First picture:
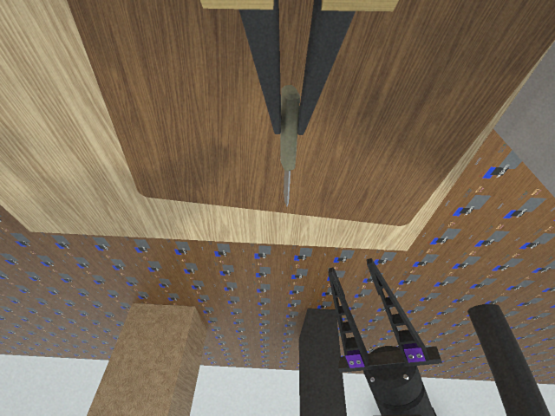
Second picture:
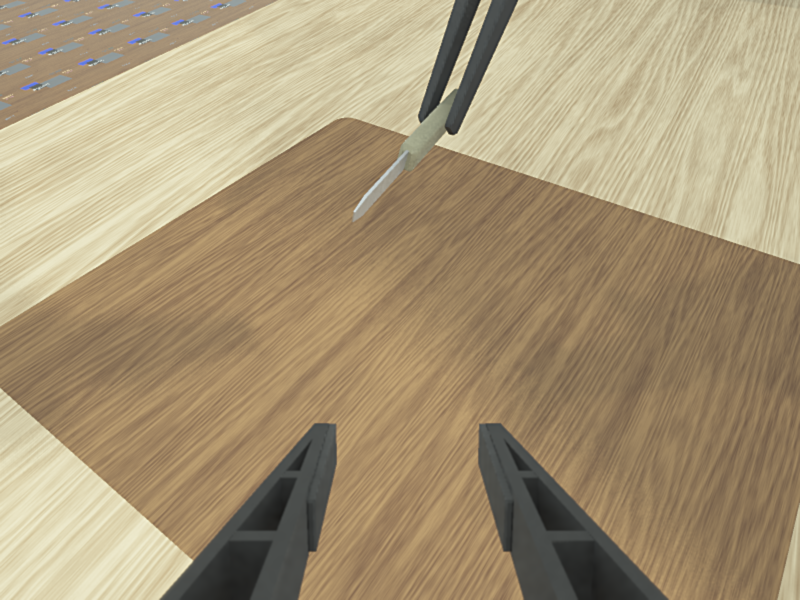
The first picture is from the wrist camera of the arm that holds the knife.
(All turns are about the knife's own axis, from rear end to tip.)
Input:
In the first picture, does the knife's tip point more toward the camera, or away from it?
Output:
away

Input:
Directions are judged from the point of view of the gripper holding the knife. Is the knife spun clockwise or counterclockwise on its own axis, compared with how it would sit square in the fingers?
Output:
counterclockwise

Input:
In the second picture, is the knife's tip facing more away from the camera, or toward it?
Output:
toward

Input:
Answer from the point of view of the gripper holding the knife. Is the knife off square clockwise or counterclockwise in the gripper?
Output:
counterclockwise
